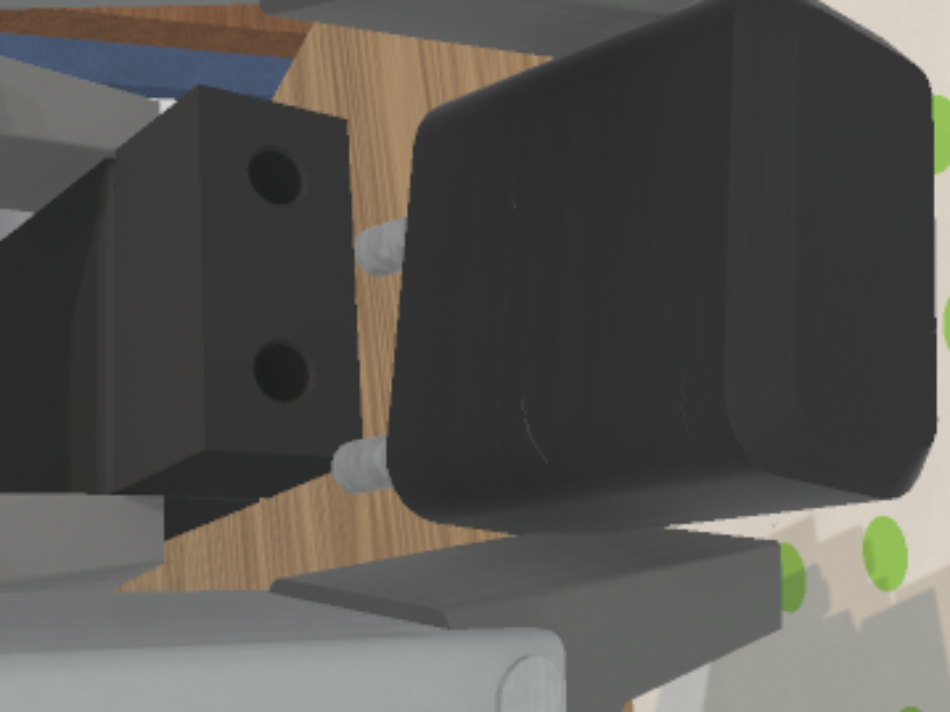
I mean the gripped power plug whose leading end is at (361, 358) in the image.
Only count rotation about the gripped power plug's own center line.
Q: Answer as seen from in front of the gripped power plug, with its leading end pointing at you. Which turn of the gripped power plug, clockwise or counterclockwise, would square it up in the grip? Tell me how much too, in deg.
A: 14.3° clockwise

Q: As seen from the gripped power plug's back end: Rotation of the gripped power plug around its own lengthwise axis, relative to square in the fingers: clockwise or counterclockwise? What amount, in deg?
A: 14.3° clockwise
